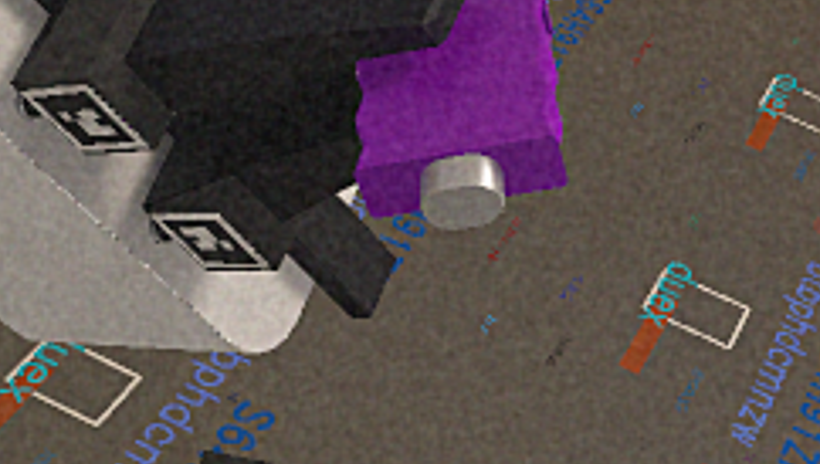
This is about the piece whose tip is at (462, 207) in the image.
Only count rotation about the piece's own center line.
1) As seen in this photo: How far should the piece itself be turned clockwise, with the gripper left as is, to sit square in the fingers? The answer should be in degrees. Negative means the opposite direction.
-17
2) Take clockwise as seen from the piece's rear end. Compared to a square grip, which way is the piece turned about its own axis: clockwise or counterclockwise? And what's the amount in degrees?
17 degrees counterclockwise
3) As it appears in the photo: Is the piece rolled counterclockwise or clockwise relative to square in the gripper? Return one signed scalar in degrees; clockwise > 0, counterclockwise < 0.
17
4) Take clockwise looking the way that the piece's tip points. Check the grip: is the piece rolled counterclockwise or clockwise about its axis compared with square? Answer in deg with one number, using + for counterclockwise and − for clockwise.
17
